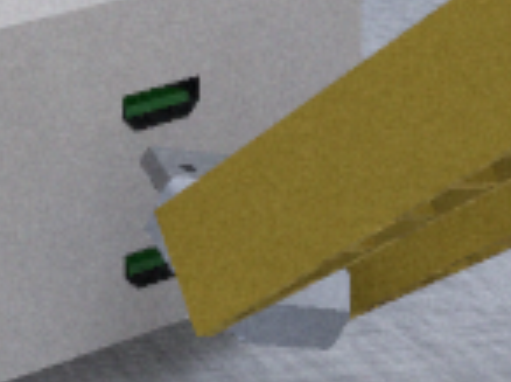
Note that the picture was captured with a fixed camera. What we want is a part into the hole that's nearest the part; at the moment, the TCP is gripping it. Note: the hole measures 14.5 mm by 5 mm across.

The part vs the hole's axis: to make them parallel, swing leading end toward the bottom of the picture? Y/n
Yes

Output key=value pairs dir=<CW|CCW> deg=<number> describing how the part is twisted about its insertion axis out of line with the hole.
dir=CW deg=11

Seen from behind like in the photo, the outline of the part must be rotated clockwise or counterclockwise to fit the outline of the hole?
counterclockwise

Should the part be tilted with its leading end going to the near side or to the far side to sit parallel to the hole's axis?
Near side

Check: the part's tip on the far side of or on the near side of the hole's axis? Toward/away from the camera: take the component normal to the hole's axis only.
Far side

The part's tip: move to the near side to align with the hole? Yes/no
Yes
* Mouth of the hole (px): x=161, y=105
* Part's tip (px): x=185, y=163
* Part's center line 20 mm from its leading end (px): x=255, y=264
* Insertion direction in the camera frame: [-0.72, -0.17, 0.68]
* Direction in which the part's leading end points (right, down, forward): [-0.39, -0.61, 0.69]
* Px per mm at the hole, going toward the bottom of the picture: 8.0
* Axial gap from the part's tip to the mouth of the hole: 4.5 mm
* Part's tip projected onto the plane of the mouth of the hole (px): x=159, y=157
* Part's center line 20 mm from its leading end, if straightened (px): x=309, y=191
